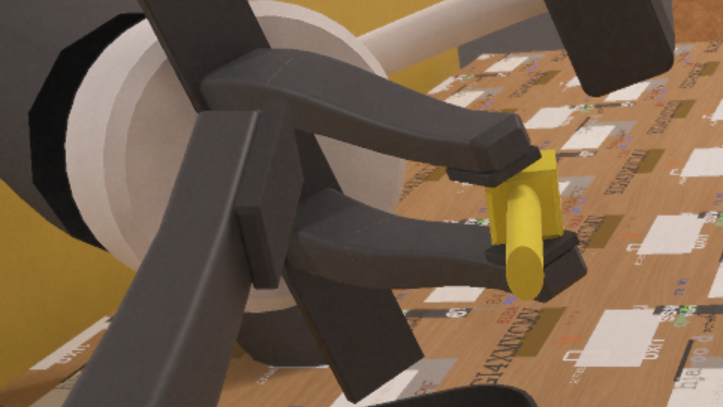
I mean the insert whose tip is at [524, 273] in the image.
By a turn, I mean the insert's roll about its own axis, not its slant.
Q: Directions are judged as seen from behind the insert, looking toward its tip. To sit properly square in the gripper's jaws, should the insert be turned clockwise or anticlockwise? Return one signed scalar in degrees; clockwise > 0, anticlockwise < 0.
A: 16

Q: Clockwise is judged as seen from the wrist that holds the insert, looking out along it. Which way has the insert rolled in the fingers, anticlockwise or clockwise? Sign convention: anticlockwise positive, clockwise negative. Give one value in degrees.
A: 16

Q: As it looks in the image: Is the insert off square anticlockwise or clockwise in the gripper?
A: Clockwise

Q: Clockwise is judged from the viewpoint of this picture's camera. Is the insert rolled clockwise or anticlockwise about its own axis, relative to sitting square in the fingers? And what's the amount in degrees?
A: Clockwise, 16°
